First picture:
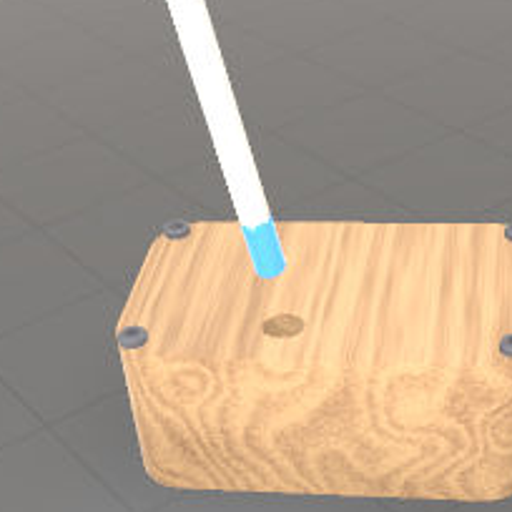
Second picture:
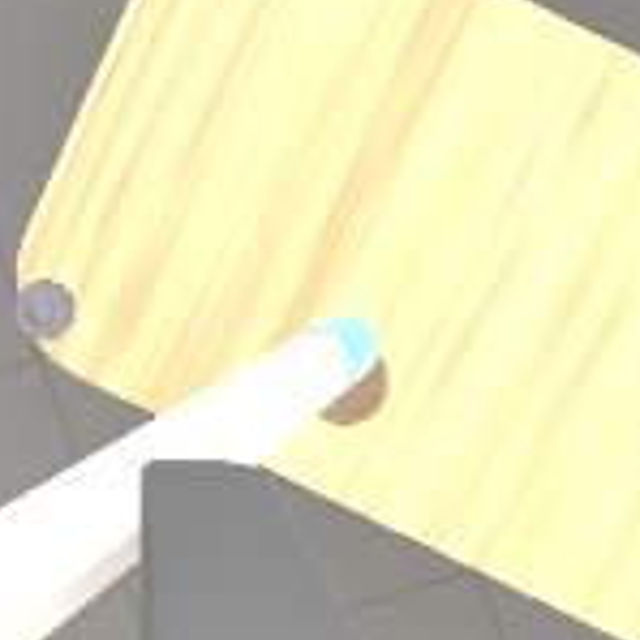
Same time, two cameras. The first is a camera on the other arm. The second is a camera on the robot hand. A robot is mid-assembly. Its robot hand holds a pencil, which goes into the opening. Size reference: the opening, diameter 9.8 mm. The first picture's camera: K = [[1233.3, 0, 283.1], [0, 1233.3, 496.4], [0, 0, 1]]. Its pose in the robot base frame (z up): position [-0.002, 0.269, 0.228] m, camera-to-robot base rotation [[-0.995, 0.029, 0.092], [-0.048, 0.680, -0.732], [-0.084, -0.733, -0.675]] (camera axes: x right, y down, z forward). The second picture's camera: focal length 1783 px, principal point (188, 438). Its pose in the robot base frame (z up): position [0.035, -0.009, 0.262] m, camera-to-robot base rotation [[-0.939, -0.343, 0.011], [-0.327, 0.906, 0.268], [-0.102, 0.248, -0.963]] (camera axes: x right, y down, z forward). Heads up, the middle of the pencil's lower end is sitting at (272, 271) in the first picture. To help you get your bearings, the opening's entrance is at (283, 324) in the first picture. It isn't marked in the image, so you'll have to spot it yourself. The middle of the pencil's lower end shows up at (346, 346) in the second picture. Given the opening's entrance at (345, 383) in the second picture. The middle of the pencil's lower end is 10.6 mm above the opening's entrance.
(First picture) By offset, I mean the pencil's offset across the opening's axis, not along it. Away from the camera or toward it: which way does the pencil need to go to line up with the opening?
toward
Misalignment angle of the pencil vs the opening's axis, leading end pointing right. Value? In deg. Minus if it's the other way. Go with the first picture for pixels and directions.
10
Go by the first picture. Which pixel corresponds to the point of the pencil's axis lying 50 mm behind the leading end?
(206, 65)
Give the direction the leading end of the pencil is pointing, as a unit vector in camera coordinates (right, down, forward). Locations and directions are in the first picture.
[0.26, 0.72, 0.64]
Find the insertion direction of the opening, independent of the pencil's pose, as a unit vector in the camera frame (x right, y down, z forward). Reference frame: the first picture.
[0.08, 0.73, 0.68]
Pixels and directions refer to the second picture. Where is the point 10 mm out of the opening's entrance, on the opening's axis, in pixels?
(343, 404)
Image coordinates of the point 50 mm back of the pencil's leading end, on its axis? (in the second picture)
(230, 427)
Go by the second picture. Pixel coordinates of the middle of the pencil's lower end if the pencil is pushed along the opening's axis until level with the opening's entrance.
(347, 328)
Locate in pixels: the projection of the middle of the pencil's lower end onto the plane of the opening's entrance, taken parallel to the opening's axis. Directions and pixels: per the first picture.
(276, 310)
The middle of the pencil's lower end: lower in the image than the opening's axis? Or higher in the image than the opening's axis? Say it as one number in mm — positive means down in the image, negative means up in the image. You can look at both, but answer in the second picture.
-6.4
